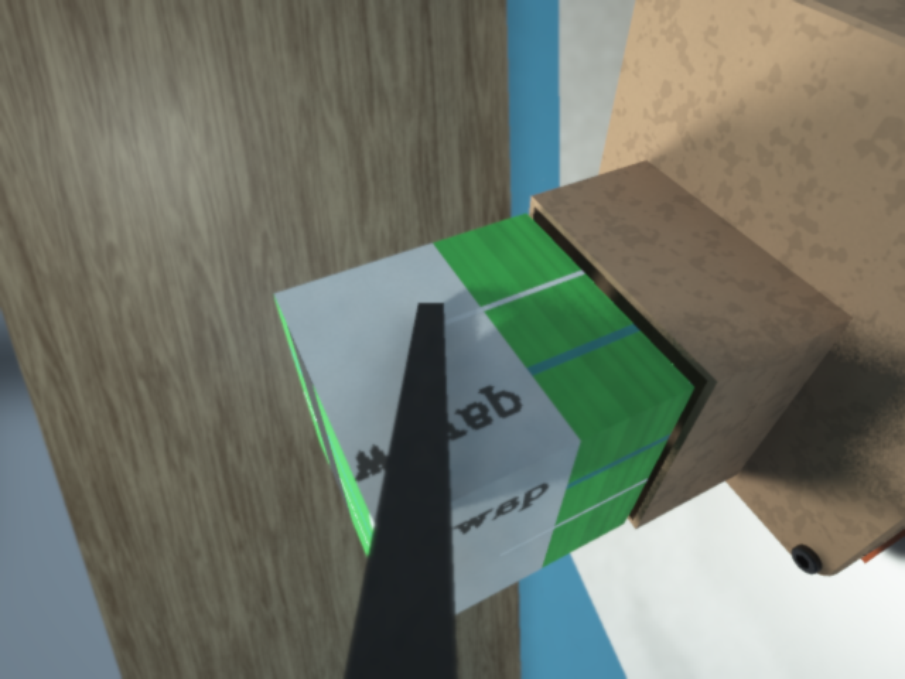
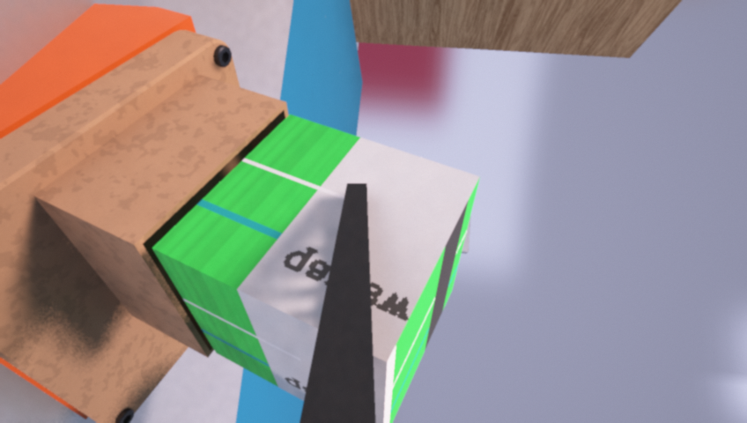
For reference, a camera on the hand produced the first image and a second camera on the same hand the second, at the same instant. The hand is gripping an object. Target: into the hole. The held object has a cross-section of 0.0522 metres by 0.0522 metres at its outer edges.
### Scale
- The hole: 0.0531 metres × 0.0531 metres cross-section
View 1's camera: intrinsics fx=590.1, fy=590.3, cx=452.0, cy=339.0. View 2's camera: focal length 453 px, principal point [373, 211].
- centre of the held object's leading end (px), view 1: [577, 373]
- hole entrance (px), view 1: [585, 368]
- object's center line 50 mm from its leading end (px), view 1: [366, 463]
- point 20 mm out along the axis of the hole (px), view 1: [507, 401]
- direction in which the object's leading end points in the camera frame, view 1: [0.89, -0.34, 0.30]
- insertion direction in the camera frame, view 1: [0.89, -0.34, 0.30]
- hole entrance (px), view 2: [245, 234]
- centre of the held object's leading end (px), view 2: [251, 237]
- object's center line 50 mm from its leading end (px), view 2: [410, 306]
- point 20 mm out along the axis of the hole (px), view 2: [304, 259]
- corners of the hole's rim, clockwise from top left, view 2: [142, 244], [283, 109], [305, 228], [210, 351]
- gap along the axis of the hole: 2.3 mm
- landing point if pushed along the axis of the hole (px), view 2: [245, 234]
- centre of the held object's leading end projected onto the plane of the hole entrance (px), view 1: [585, 369]
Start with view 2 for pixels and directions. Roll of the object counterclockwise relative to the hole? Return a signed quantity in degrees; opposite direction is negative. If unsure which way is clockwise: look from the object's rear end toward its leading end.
0.0
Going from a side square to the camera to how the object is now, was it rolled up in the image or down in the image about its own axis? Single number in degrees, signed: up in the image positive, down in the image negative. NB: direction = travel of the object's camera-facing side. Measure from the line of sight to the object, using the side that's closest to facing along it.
28.6
